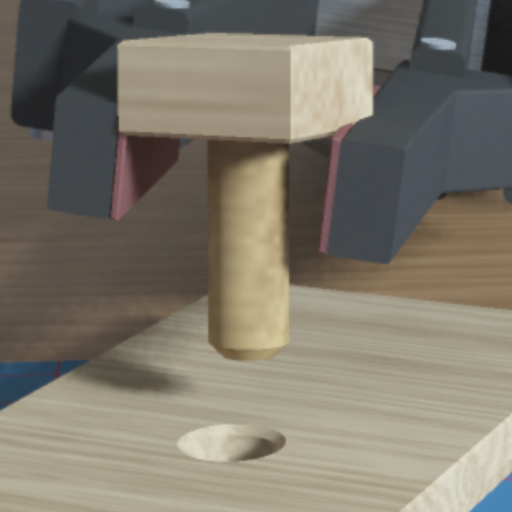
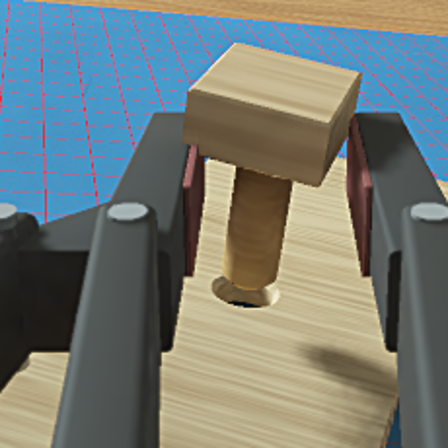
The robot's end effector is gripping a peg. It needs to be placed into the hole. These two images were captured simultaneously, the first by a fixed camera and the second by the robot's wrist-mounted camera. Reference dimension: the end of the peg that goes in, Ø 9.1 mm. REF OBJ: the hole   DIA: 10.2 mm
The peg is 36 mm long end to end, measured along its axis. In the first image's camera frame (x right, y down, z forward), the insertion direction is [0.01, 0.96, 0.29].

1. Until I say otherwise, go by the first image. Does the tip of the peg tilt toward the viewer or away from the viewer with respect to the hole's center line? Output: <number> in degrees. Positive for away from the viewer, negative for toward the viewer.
-7
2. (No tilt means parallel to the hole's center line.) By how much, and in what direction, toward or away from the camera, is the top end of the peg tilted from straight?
7° away from the camera
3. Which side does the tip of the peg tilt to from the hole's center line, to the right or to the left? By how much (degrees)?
left, 1°
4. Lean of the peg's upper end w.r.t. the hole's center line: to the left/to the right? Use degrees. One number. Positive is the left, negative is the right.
-1
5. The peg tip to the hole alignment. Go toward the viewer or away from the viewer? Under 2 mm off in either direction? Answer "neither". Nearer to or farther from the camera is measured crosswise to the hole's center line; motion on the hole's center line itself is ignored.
toward
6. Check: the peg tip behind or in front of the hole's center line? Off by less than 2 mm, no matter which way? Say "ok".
behind
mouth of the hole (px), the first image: (231, 442)
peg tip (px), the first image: (248, 356)
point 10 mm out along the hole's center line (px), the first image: (229, 356)
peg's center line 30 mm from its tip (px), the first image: (247, 91)
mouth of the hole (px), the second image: (245, 290)
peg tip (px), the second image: (248, 279)
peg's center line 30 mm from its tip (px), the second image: (273, 115)
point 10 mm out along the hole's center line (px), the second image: (252, 238)
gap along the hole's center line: 7.0 mm
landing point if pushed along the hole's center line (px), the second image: (242, 317)
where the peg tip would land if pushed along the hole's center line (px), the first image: (250, 414)
